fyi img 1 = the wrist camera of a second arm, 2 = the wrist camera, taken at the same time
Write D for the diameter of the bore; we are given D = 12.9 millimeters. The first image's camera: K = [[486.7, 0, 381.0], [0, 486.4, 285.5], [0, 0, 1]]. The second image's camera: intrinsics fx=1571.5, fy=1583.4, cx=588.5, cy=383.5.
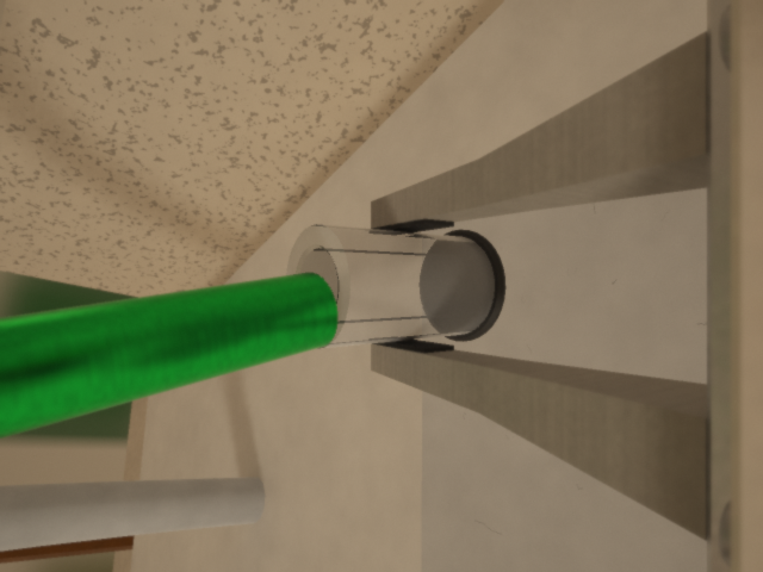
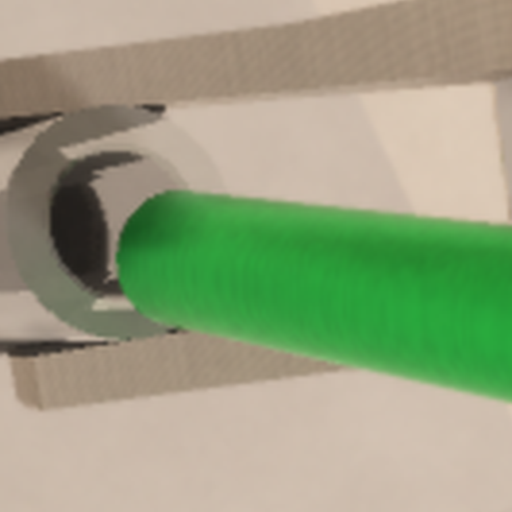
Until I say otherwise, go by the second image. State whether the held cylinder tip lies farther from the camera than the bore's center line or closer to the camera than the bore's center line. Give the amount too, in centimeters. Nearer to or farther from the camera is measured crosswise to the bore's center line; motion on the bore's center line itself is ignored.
0.36 cm farther
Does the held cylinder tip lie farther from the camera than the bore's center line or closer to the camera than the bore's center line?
Farther
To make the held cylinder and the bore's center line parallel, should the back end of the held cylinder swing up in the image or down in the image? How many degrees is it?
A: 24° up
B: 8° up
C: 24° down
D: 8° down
B
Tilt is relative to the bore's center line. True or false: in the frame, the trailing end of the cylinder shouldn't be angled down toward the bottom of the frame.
True
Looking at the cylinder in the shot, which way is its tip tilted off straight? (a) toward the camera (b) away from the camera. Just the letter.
a
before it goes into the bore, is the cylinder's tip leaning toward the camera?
yes
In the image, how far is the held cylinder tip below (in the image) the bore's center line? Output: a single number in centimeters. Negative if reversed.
+0.37
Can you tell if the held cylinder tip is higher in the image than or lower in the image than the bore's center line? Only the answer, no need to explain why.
Lower
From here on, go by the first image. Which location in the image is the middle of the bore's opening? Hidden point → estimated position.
[314, 286]
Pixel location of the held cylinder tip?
[313, 309]
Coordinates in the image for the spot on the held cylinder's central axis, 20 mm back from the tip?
[190, 336]
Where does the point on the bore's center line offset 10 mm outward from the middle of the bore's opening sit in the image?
[258, 286]
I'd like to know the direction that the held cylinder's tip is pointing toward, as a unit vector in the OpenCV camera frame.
[0.71, -0.14, 0.69]
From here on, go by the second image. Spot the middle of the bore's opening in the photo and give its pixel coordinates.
[124, 223]
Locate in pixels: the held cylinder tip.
[178, 258]
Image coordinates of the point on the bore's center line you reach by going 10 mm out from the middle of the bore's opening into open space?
[168, 216]
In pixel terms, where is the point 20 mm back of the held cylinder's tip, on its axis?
[303, 278]
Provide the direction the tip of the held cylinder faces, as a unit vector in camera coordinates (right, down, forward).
[-0.69, -0.14, 0.71]
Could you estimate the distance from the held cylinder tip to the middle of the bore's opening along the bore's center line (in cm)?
0.23
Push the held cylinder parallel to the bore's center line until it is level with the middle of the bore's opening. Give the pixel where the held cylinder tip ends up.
[168, 259]
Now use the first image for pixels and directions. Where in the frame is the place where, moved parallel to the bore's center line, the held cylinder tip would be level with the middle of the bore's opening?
[326, 309]
